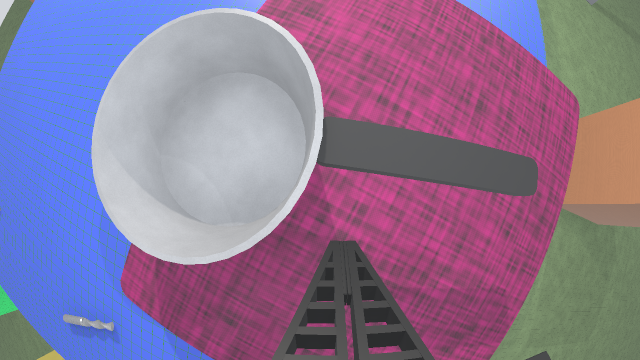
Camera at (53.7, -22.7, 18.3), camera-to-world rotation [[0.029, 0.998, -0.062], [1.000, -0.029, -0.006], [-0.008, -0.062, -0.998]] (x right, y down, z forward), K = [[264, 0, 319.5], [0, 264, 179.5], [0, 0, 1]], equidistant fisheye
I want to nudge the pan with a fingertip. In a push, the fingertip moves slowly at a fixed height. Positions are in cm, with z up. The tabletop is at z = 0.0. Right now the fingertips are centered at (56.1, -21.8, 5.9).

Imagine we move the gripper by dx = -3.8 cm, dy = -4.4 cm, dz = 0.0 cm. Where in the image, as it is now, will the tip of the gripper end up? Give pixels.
(247, 169)

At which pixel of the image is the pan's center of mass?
(224, 140)

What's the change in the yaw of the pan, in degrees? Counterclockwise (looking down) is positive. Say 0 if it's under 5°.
0
